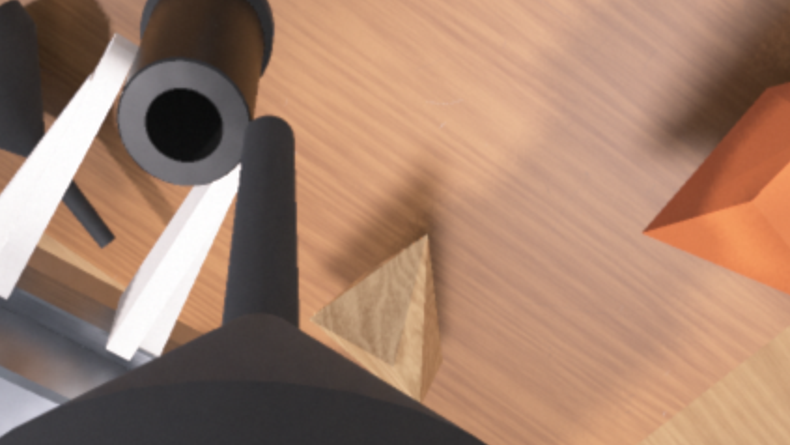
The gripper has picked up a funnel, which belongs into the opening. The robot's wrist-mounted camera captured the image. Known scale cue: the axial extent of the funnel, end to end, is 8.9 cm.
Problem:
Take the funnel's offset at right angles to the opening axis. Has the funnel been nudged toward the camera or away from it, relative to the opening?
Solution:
Toward it

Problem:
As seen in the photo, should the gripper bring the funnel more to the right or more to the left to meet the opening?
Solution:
It should bring it more to the left.

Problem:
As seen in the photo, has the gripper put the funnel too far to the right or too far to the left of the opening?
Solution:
It has put it too far to the right.

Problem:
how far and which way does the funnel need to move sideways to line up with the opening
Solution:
12.7 mm left

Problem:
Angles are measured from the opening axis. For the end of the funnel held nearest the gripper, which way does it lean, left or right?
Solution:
right

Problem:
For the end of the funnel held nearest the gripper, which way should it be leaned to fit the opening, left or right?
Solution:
left

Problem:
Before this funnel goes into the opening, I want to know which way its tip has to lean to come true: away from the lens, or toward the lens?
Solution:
Away from the lens
